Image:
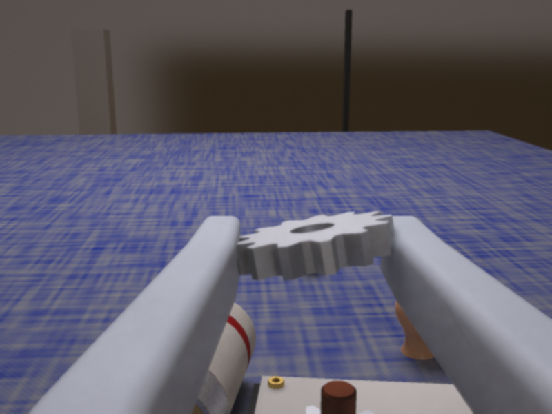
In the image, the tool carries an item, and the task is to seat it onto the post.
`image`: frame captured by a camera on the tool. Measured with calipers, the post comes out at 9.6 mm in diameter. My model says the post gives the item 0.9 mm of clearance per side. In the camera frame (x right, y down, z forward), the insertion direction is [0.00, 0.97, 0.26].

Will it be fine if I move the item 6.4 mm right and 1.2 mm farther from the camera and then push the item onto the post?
Not yet. Tilt the item's rear end 11° right and 7° closer to the camera, pivoting on its bottom. Then make that move, and slide it straight on.
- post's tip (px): (338, 388)
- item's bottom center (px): (317, 257)
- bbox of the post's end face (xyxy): [323, 380, 354, 396]
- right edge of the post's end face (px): (354, 389)
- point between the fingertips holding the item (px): (311, 246)
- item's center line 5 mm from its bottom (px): (313, 238)
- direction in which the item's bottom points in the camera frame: [0.17, 0.98, 0.12]
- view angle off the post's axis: 59°
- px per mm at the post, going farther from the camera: 2.0
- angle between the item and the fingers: 98°
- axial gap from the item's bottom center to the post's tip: 37.3 mm
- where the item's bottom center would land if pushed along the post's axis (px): (314, 389)
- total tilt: 13°
